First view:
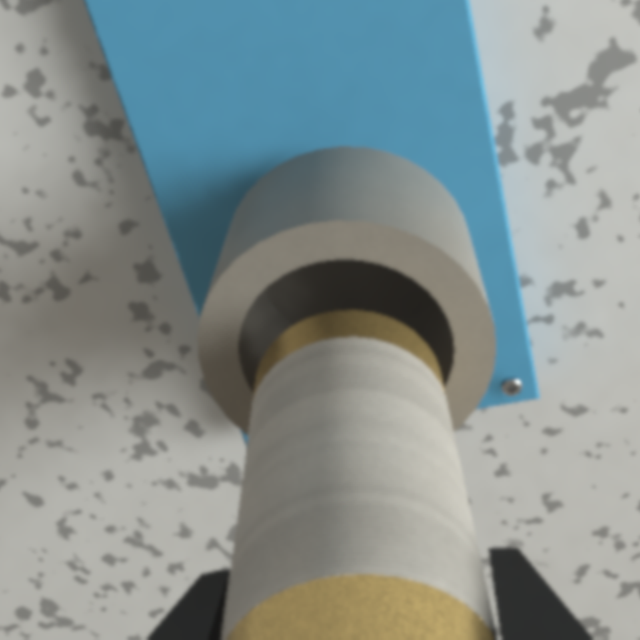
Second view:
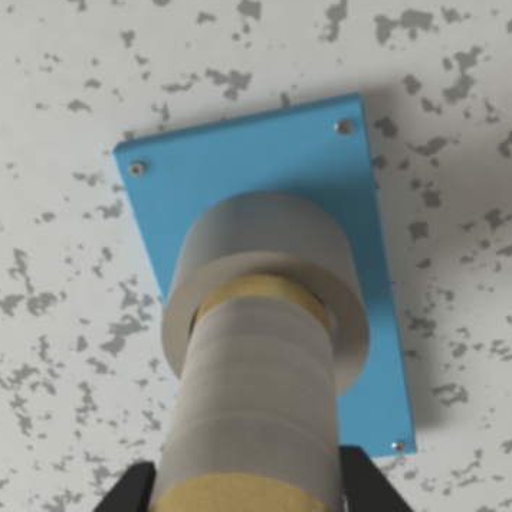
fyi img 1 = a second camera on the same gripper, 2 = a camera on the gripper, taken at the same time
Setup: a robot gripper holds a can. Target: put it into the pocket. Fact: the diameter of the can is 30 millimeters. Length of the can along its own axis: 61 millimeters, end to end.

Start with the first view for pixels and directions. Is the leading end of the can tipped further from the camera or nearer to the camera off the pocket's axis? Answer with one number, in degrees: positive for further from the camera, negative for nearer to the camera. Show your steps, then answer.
Leading end at [348, 381]
30 mm back along its center line: [354, 531]
If it were straight, that would be at [345, 533]
The difference has a component of 1.8 px nearer to the camera
At about 5.79 px/mm, that's 1.8 / 5.79 = 0.3 mm
Its tail end leans asin(0.3 / 30) = 1° that way, so its leading end points further from the camera
Final answer: 1

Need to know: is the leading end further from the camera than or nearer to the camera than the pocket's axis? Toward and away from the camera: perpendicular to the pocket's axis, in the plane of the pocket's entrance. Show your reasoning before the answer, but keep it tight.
The first view: leading end at [348, 381], pocket at [345, 353]
The second view: leading end at [262, 325], pocket at [263, 341]
Let g be the gap along the axis, d the offset away from the first view's camera, and s the offset to the right in the first view
s ≈ 0.5 mm
In the first view it looks 4.5 mm out along the axis: 0.59 g + 0.8 d = 4.5
In the second view it looks -3.5 mm out along the axis: 0.65 g - 0.76 d - 0.02 s = -3.5
Solving: g = 0.6 mm, d = 5.1 mm
Final answer: further

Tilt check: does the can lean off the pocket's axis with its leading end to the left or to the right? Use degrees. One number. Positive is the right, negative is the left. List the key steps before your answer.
Leading end at [348, 381]
30 mm back along its center line: [354, 531]
If it were straight, that would be at [345, 533]
The difference has a component of 8.9 px to the right
At about 7.83 px/mm, that's 8.9 / 7.83 = 1.1 mm
Its tail end leans asin(1.1 / 30) = 2° that way, so its leading end points to the left
Final answer: -2

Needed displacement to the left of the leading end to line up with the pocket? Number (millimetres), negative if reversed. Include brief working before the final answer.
Leading end at [348, 381], pocket at [345, 353]
Gap along the axis ≈ 0.7 mm
Pushed straight in, it lands at [348, 379]
Its miss has a component of 2.9 px to the right
Scale that way ≈ 6.15 px/mm
Offset = 2.9 / 6.15 = 0.5 mm
Final answer: 0.5
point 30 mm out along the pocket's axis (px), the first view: [342, 498]
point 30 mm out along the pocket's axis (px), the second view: [261, 453]
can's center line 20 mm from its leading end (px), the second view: [257, 393]
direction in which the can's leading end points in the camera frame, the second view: [0.11, -0.41, 0.91]
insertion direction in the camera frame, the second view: [0.07, -0.40, 0.91]
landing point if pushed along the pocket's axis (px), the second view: [262, 323]

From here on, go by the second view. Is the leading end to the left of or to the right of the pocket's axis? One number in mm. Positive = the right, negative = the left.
-0.4
